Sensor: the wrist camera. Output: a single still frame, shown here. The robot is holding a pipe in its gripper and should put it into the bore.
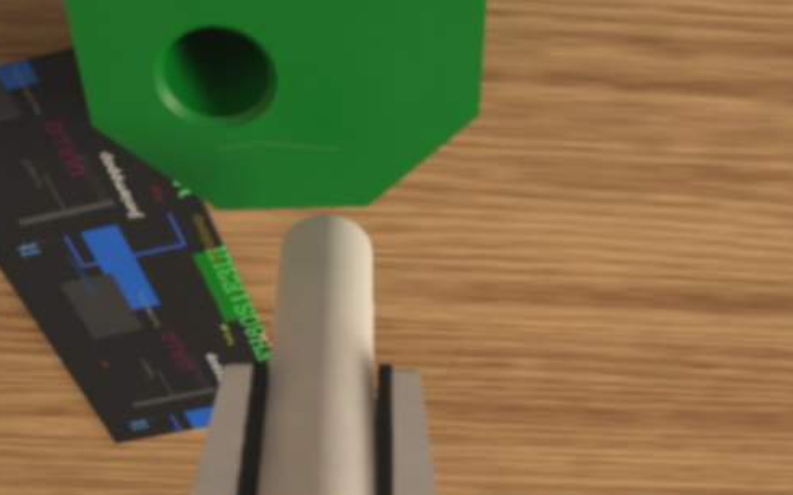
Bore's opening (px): (215, 78)
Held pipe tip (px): (325, 252)
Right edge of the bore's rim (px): (268, 83)
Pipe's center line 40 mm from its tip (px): (318, 445)
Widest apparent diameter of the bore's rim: 108 px
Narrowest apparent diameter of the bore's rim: 89 px
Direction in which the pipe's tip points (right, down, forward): [-0.01, -0.62, 0.79]
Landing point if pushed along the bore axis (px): (326, 178)
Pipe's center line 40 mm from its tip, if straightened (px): (323, 464)
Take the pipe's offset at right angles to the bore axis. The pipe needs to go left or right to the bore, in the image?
Left
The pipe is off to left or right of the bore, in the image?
Right
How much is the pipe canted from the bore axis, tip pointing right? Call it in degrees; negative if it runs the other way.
1
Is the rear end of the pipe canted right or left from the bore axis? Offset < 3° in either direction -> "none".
none
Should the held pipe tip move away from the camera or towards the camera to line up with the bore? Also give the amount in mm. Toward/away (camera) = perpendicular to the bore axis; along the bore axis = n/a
Towards, 17 mm
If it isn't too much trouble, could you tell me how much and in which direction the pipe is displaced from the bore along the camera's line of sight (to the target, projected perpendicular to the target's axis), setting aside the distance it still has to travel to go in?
17 mm away from the camera
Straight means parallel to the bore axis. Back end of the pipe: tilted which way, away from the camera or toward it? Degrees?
Toward the camera, 5°
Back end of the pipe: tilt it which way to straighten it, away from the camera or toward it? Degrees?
Away from the camera, 5°
